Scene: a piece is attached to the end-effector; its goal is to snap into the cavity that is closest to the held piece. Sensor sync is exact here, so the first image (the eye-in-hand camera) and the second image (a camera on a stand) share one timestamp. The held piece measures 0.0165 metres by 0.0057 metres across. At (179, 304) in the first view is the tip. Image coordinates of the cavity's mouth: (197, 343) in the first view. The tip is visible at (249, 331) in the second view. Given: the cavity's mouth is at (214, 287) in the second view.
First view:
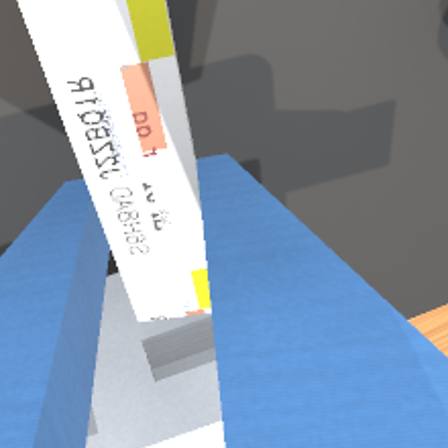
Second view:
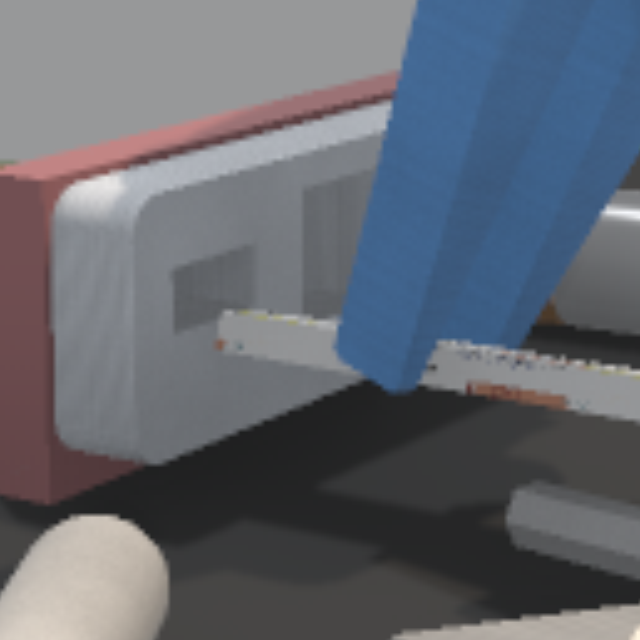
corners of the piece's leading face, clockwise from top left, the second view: (219, 310), (283, 313), (278, 352), (214, 349)
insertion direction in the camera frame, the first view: [0.22, 0.64, 0.74]
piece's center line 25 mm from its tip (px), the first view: (156, 223)
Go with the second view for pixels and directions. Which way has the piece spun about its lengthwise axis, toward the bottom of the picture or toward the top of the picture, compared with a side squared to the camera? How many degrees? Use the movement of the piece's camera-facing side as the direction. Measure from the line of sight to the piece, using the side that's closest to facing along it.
4° down
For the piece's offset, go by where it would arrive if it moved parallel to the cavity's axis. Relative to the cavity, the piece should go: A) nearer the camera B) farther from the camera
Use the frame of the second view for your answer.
A
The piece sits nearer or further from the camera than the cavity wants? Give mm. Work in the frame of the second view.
Further, 2.5 mm.
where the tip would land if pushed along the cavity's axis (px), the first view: (183, 320)
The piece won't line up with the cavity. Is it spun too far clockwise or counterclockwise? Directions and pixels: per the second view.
It's spun 14° too far clockwise.
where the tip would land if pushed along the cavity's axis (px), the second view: (218, 326)
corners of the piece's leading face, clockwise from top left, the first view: (137, 298), (219, 287), (223, 311), (138, 322)
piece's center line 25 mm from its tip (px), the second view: (390, 354)
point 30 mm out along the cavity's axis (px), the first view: (172, 250)
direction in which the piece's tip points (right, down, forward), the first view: [0.22, 0.64, 0.74]
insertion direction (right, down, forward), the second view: [-0.86, -0.08, 0.51]
